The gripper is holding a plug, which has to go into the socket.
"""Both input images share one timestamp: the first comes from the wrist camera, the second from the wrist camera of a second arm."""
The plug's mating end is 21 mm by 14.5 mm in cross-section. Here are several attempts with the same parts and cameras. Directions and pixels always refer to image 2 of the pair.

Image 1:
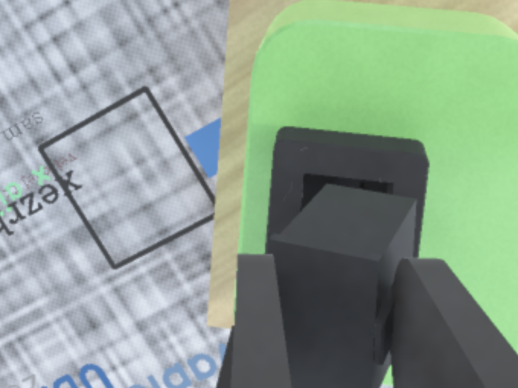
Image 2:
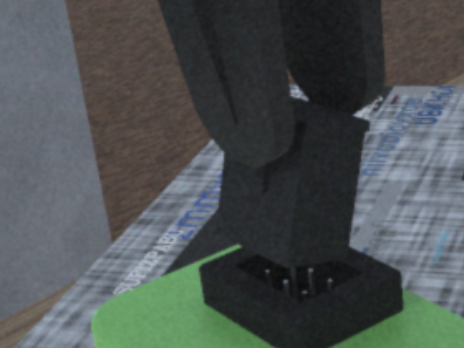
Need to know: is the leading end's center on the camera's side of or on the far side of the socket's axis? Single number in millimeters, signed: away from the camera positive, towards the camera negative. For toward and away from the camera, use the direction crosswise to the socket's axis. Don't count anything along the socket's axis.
-3.0
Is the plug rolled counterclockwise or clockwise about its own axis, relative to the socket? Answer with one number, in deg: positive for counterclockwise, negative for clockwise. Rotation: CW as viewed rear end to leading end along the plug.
2.8
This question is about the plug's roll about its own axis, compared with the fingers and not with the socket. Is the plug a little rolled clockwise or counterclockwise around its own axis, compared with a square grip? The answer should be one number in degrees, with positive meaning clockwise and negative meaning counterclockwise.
0.1
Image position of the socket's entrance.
[297, 268]
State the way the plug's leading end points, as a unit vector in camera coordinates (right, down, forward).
[-0.12, 0.95, 0.28]

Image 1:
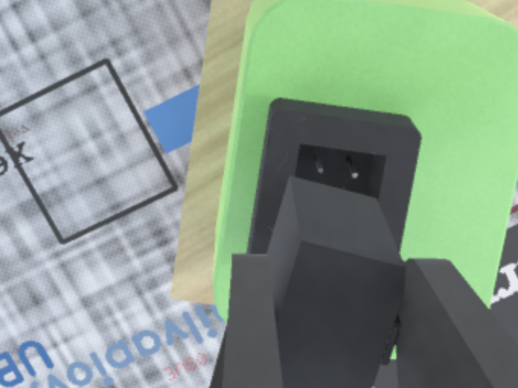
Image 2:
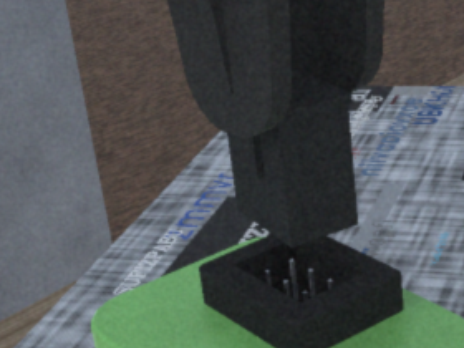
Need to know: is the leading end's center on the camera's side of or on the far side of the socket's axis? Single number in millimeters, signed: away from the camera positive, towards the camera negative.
4.7
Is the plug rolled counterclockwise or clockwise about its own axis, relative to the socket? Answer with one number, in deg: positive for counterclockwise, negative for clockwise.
-6.9
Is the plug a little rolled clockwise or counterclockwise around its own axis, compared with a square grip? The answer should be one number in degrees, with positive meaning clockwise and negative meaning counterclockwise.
13.8
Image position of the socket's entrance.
[297, 268]
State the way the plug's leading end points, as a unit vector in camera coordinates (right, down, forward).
[0.09, 0.89, 0.44]

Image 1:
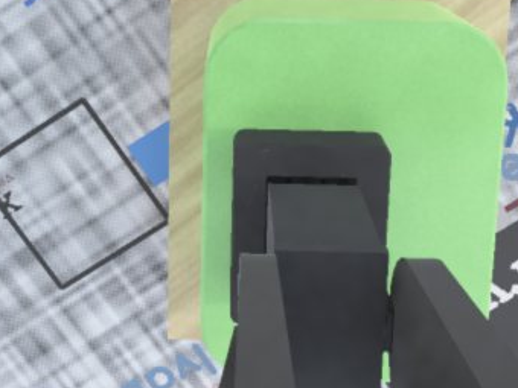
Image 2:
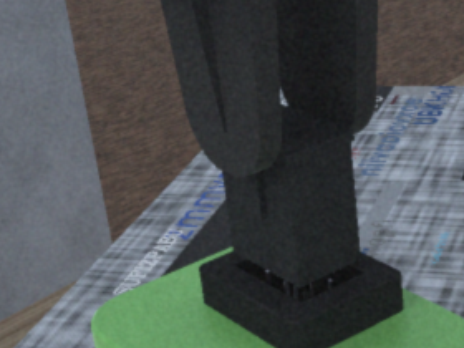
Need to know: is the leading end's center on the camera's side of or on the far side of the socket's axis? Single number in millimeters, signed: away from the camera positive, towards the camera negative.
0.0
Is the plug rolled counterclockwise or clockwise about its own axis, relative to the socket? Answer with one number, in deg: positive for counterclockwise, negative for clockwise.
0.0
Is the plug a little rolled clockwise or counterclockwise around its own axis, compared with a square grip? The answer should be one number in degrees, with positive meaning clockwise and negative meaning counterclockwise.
0.0
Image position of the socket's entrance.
[297, 268]
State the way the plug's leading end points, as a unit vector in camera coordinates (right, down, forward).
[0.10, 0.89, 0.44]

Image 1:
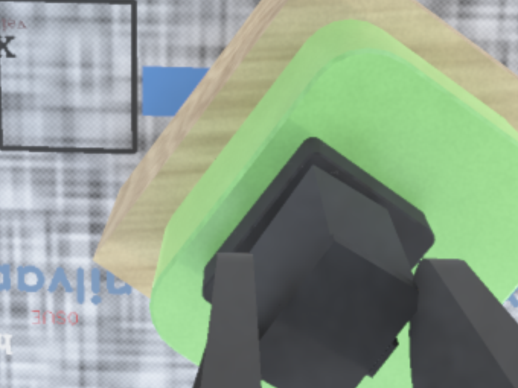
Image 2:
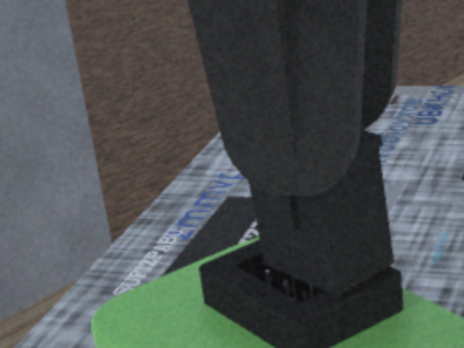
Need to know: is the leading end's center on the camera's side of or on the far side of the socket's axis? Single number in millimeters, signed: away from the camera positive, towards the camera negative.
-1.1
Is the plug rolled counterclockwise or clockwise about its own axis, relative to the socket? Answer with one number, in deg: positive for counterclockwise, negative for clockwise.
3.1
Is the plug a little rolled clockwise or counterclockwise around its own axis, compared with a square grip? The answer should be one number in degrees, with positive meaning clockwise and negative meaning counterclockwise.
31.6
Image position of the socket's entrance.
[297, 268]
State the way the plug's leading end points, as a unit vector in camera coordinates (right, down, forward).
[0.15, 0.88, 0.45]

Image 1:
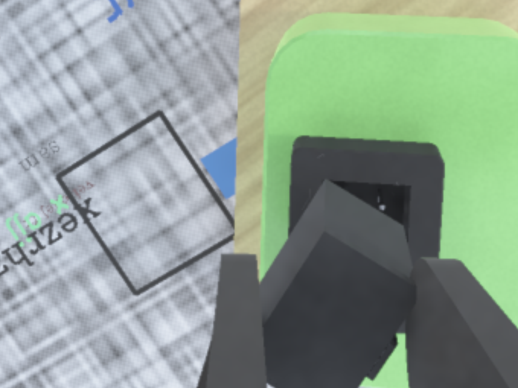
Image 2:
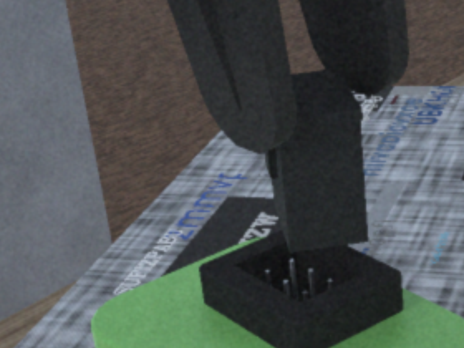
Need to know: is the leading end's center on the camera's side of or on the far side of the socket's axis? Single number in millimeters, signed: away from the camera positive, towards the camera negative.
2.5
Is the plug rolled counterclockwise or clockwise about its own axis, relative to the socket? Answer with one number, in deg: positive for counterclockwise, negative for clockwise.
-28.8
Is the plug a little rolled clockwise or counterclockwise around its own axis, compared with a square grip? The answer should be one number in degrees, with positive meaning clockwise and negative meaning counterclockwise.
29.1
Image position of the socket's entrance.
[297, 268]
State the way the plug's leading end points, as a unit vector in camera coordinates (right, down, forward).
[0.08, 0.89, 0.46]

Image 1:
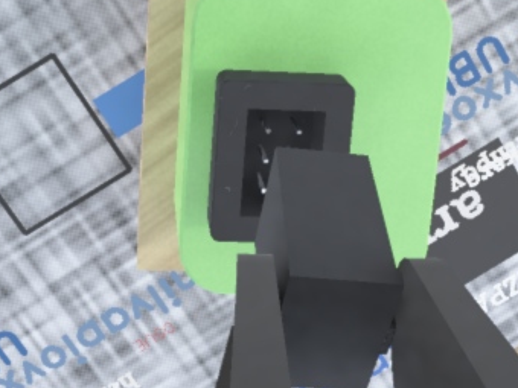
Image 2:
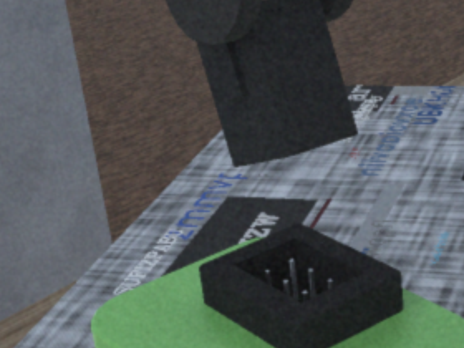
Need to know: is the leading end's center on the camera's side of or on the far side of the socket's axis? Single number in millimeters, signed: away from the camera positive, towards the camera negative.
-2.6
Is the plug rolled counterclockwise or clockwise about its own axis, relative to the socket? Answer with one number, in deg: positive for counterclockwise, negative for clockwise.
-2.8
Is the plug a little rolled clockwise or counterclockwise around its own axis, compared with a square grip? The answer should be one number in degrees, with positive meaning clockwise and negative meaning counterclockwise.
7.0
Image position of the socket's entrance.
[297, 268]
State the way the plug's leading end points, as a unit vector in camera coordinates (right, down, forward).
[0.28, 0.95, 0.12]
